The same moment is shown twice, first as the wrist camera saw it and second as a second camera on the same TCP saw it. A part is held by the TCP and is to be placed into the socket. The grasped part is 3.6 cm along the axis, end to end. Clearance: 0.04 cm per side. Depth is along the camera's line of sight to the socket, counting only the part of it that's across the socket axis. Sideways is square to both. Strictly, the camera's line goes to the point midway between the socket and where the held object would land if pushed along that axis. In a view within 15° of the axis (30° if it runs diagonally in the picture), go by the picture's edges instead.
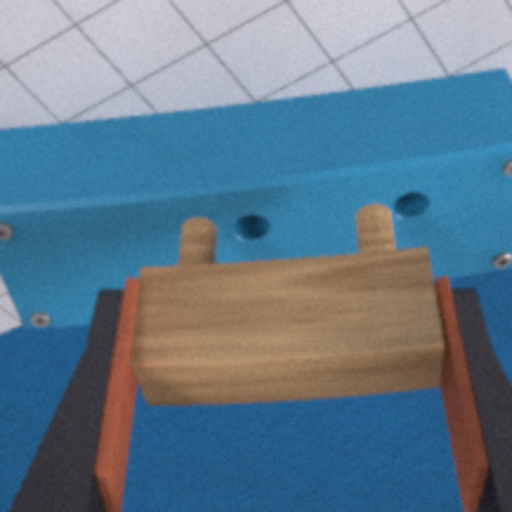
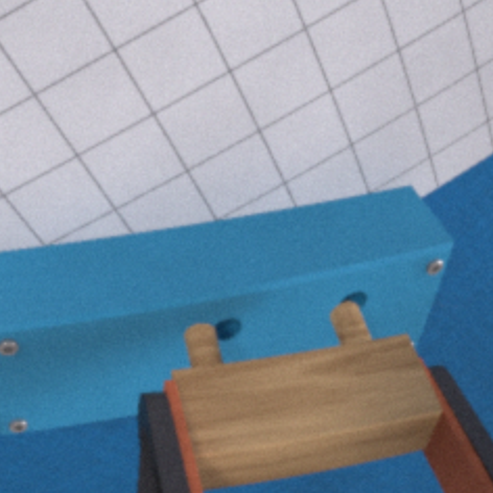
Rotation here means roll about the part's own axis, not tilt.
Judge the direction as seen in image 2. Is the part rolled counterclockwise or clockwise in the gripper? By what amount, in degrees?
counterclockwise, 6.4°

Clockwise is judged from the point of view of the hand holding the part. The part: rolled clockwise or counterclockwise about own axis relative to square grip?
counterclockwise

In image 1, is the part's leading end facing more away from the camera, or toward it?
away
